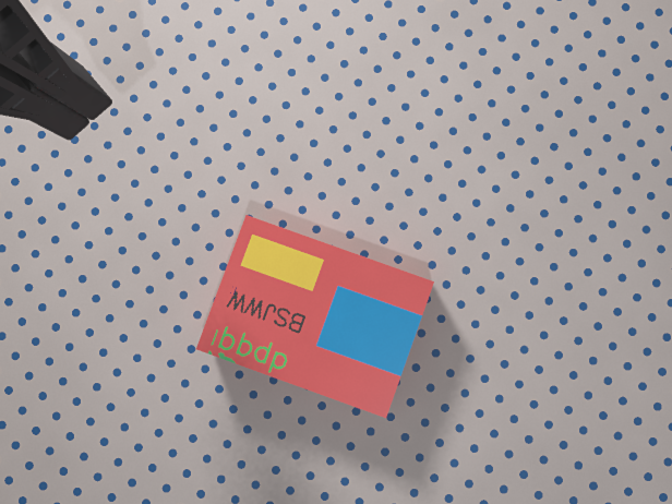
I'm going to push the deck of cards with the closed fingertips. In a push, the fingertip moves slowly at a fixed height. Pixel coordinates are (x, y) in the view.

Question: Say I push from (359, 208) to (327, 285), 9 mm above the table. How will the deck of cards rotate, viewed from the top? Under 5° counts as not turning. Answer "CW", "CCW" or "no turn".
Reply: no turn

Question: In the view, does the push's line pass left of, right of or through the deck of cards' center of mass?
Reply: Through it

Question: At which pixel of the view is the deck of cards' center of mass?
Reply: (318, 314)

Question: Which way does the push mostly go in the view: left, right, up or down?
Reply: down
